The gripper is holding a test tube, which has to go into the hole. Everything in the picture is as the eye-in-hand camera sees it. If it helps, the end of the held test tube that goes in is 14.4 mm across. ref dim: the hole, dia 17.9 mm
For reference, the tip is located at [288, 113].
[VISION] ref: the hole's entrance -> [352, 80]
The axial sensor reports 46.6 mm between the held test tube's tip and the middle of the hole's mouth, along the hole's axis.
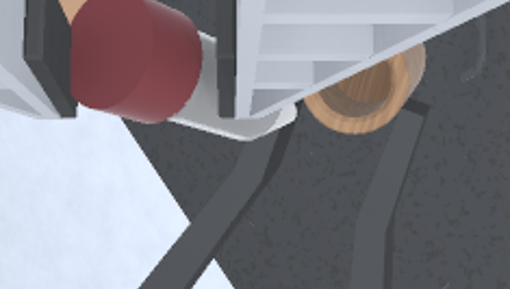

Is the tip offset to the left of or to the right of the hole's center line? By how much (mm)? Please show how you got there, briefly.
Tip at [288, 113], hole at [352, 80]
Gap along the axis ≈ 46.6 mm
Pushed straight in, it lands at [337, 76]
Its miss has a component of 15.3 px to the left
Scale that way ≈ 4.22 px/mm
Offset = 15.3 / 4.22 = 3.6 mm
So: left, 3.6 mm
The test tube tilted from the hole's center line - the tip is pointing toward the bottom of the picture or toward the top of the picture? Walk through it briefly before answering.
Tip at [288, 113]
30 mm back along its center line: [186, 77]
If it were straight, that would be at [239, 150]
The difference has a component of 65.1 px toward the top of the picture
At about 6.41 px/mm, that's 65.1 / 6.41 = 10.2 mm
Its back end leans asin(10.2 / 30) = 20° that way, so its tip points toward the bottom of the picture
So: down
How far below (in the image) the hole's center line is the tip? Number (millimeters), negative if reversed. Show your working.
Tip at [288, 113], hole at [352, 80]
Gap along the axis ≈ 46.6 mm
Pushed straight in, it lands at [337, 76]
Its miss has a component of 2.9 px toward the top of the picture
Scale that way ≈ 4.26 px/mm
Offset = 2.9 / 4.26 = 0.7 mm
So: -0.7
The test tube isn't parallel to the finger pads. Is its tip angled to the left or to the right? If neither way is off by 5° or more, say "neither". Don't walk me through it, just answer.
right
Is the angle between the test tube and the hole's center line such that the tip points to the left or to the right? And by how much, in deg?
right, 19°
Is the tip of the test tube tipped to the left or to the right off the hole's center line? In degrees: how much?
right, 19°
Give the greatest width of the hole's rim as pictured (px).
76 px
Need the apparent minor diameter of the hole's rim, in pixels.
75 px
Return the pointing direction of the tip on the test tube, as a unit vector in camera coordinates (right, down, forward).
[0.58, 0.10, 0.81]
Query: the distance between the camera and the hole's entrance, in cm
20.0 cm
